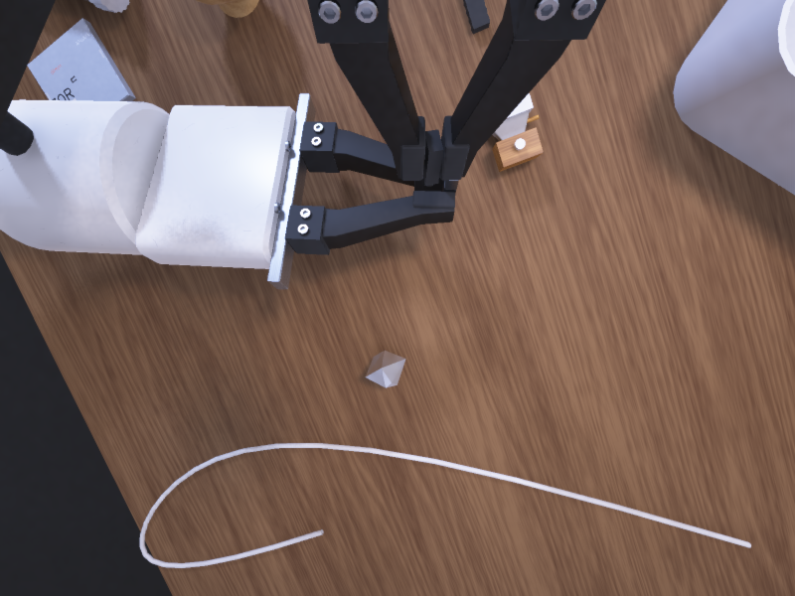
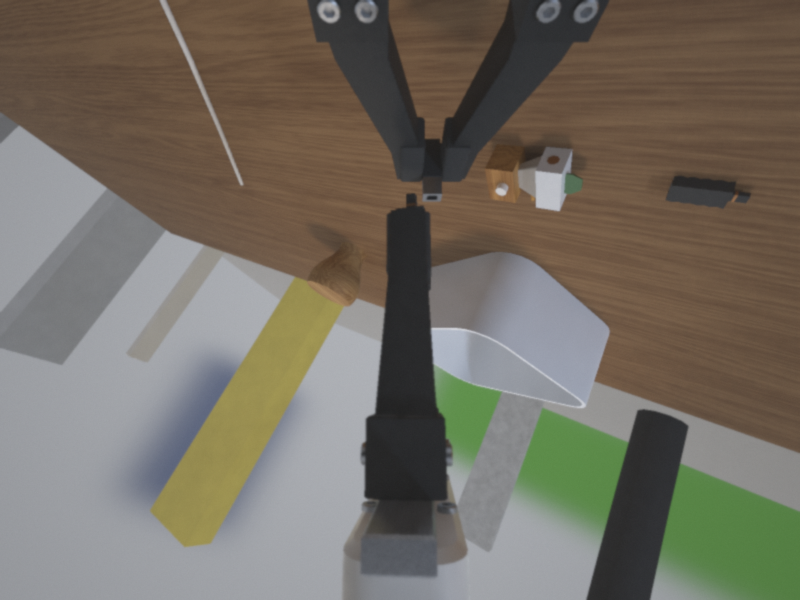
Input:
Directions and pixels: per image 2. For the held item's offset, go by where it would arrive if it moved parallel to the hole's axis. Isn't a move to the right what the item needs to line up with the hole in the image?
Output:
Yes

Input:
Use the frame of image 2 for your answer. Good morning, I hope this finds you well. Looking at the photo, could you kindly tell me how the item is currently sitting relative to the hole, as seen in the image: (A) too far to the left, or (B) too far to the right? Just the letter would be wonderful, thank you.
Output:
A

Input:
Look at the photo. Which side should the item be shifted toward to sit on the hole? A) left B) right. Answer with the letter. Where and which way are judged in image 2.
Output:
B

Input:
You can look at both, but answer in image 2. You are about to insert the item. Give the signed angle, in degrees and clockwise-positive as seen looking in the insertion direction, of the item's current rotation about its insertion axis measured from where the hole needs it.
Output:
-13.6°

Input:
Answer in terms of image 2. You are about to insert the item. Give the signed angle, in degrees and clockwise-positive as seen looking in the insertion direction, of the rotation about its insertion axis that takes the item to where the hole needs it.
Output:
+13.6°

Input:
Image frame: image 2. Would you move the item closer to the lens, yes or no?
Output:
No

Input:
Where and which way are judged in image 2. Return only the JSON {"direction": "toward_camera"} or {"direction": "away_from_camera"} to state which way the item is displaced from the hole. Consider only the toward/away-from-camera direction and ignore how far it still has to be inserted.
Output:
{"direction": "toward_camera"}
